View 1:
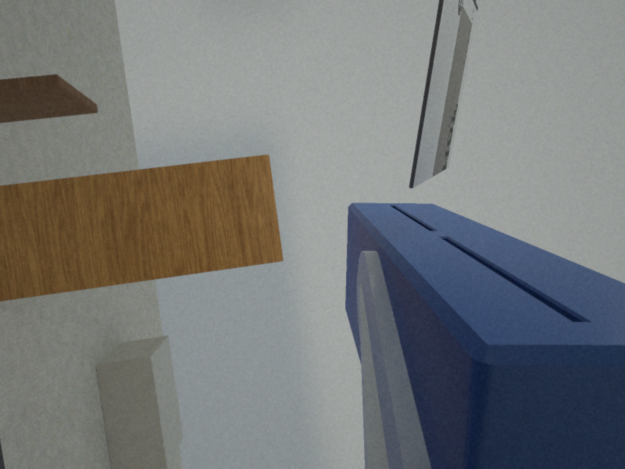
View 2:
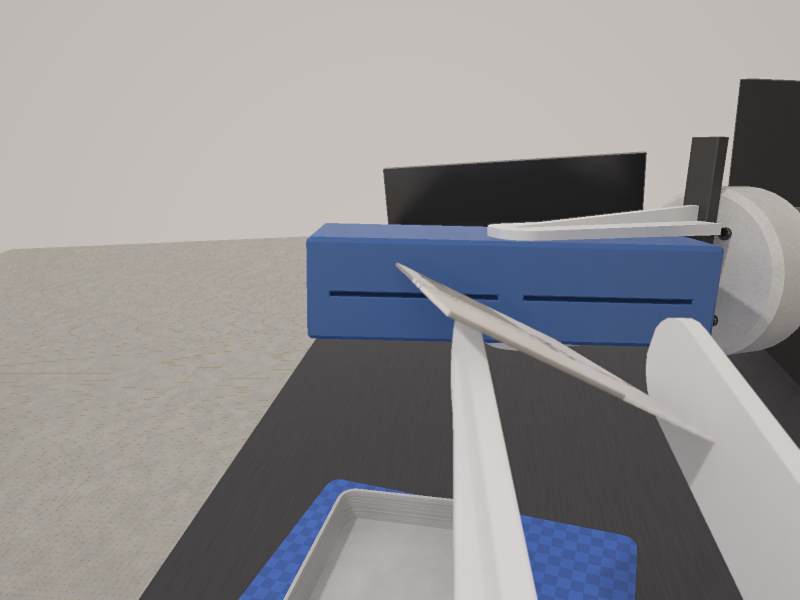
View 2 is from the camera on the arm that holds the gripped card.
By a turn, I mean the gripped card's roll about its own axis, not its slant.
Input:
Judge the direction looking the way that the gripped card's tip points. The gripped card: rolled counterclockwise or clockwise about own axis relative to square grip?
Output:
clockwise
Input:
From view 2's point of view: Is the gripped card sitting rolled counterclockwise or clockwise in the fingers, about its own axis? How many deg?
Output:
25° clockwise
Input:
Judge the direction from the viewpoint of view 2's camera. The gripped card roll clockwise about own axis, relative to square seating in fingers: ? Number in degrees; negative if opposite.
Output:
25
